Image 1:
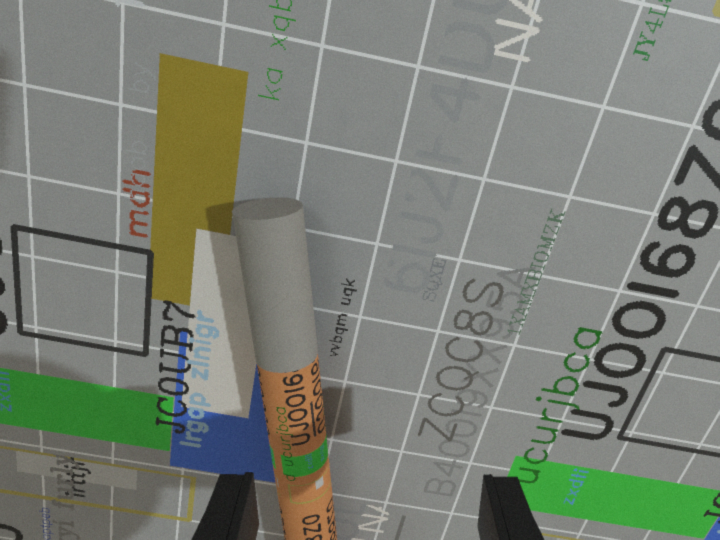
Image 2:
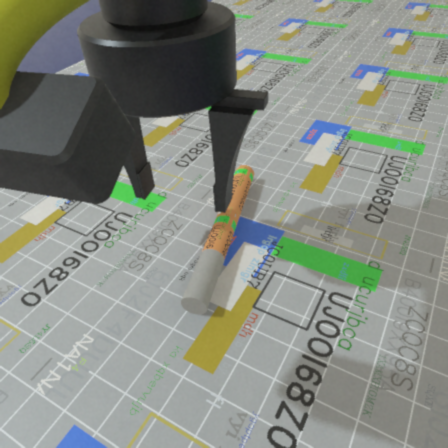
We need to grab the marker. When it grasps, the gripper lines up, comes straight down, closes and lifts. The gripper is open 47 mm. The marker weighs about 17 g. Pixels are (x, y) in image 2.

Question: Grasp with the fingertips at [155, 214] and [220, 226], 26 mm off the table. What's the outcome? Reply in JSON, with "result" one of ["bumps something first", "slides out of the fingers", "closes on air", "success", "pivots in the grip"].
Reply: {"result": "closes on air"}
